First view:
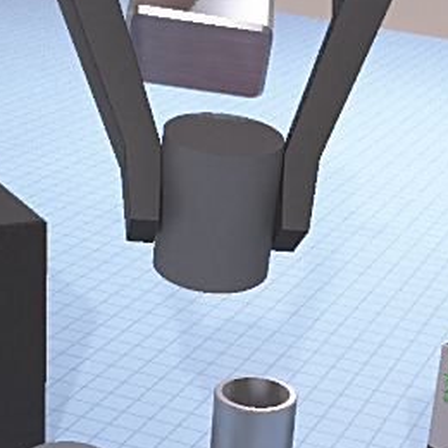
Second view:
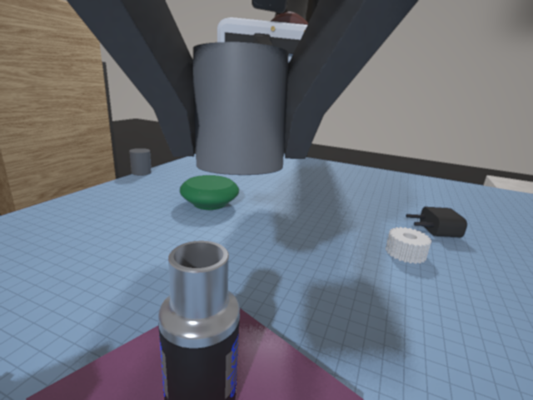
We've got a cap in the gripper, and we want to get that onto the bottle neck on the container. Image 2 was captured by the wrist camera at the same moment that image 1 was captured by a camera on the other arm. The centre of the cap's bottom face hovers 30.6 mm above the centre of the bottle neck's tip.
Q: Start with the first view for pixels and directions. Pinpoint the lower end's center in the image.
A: (210, 267)

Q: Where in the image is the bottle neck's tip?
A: (256, 392)

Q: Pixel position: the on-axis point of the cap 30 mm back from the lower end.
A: (223, 139)

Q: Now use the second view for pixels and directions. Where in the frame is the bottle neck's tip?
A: (199, 254)

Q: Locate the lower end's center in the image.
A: (240, 166)

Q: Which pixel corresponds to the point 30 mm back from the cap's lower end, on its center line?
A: (241, 56)

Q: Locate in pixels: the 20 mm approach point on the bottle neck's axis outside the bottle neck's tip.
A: (198, 198)

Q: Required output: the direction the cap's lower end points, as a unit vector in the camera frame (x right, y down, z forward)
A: [-0.03, 0.96, 0.28]

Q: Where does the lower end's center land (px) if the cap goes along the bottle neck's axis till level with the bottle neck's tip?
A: (236, 255)

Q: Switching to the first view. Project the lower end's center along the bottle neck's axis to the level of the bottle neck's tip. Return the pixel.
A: (202, 390)

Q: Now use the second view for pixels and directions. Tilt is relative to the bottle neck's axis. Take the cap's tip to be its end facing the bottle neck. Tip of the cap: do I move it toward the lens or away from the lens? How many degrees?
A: Away from the lens, 5°

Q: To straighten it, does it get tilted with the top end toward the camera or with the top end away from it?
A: Top toward

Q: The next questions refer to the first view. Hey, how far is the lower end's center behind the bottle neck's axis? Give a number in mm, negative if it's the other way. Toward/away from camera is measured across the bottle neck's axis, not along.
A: -1.2

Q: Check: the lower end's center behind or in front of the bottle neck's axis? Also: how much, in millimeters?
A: in front, 1.2 mm
